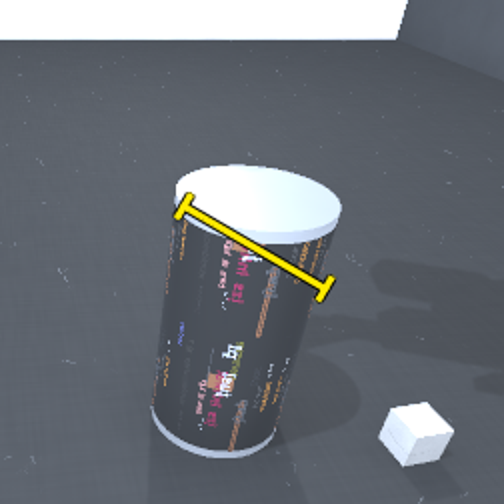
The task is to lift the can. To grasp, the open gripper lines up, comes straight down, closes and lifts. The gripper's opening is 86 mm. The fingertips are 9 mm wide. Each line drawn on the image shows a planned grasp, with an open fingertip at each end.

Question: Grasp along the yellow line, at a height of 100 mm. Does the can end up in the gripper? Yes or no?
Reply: Yes
